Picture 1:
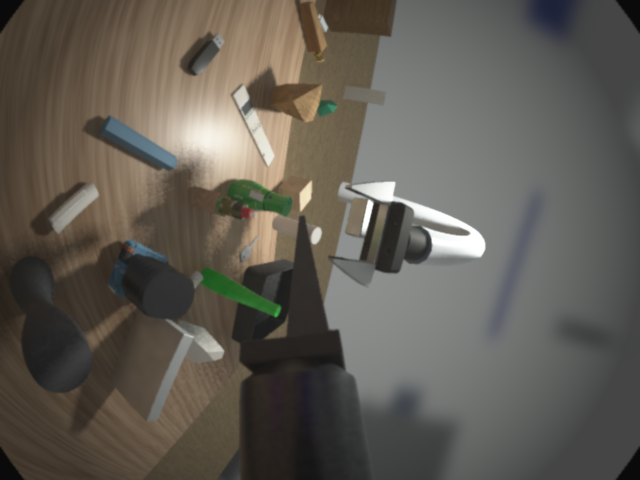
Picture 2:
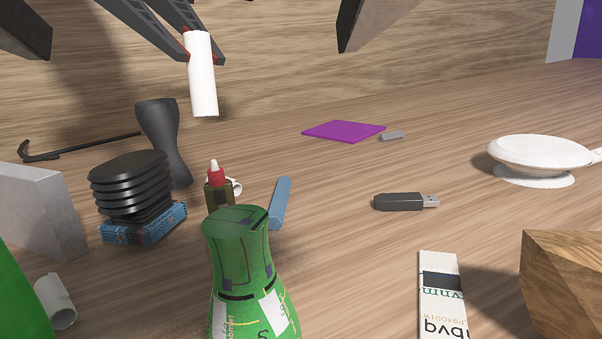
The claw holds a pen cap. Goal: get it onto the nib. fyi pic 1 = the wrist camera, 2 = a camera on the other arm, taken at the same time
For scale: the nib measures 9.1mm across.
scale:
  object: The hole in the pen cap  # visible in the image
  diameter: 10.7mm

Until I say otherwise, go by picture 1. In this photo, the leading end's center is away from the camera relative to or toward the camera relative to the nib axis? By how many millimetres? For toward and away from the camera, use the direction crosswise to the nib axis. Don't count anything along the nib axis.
Toward, 1.6 mm
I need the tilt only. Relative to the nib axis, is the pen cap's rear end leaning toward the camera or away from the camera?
Toward
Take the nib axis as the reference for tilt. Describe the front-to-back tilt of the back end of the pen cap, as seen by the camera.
Leaning toward the camera
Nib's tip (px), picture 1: (256, 215)
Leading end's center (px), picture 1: (277, 222)
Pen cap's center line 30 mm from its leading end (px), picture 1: (306, 232)
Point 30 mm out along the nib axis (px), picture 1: (286, 225)
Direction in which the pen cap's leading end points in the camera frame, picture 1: [-0.82, -0.28, 0.50]
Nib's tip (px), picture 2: (213, 160)
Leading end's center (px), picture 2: (206, 117)
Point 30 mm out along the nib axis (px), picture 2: (202, 101)
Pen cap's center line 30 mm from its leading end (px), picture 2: (198, 54)
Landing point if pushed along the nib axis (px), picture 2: (213, 159)
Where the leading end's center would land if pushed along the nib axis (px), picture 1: (255, 215)
